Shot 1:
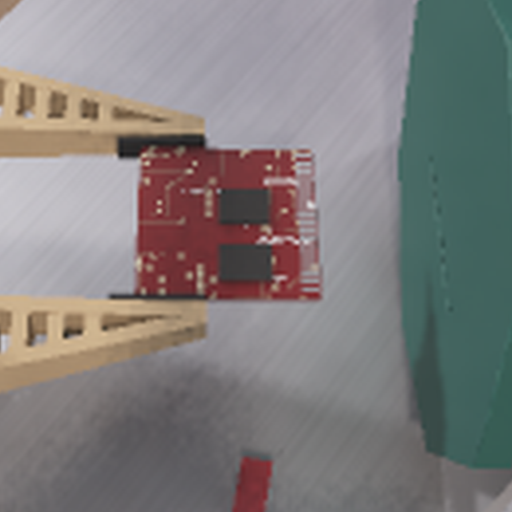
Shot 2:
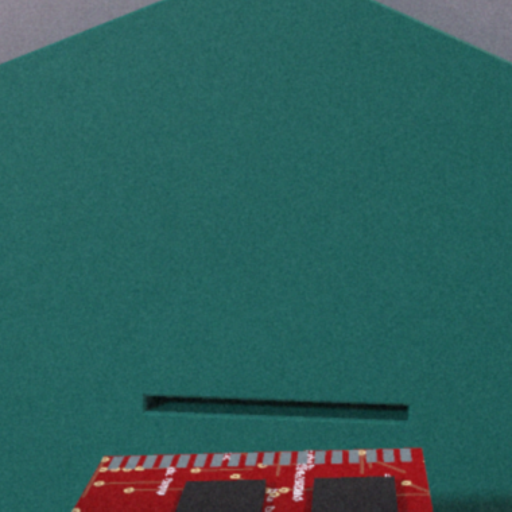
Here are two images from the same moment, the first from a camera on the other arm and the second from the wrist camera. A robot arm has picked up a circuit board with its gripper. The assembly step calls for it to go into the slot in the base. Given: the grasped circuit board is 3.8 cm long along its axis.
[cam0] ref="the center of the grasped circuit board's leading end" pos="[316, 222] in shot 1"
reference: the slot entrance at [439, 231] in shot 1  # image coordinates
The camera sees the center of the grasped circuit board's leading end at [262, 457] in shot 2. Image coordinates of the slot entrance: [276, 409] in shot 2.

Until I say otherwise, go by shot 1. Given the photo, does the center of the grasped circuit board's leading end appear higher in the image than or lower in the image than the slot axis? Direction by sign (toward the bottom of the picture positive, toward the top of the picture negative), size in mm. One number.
-2.1
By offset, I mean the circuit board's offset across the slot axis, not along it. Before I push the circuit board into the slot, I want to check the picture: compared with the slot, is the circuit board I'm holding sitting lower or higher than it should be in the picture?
higher
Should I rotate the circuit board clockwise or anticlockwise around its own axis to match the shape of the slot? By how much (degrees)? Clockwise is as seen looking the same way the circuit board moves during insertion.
3.9 degrees clockwise
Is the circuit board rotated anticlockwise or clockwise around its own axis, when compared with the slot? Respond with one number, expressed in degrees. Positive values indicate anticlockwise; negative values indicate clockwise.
3.9
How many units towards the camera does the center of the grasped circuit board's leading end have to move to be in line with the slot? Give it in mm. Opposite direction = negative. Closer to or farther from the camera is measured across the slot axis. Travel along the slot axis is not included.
-3.9
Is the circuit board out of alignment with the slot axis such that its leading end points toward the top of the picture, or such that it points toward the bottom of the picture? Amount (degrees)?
0.0 degrees
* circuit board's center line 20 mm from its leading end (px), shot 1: [222, 222]
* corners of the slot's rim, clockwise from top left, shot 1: [431, 155], [449, 309], [447, 313], [429, 160]
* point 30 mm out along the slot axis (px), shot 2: [259, 501]
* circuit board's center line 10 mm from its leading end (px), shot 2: [254, 495]
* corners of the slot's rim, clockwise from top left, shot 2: [145, 396], [409, 406], [408, 421], [145, 412]
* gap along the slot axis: 27.7 mm
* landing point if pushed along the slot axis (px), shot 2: [278, 380]
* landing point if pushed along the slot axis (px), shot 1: [443, 222]
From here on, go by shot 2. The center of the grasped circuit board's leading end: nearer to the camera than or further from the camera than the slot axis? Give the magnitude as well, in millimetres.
4.4 mm nearer
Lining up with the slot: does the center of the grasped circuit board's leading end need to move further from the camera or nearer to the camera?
further
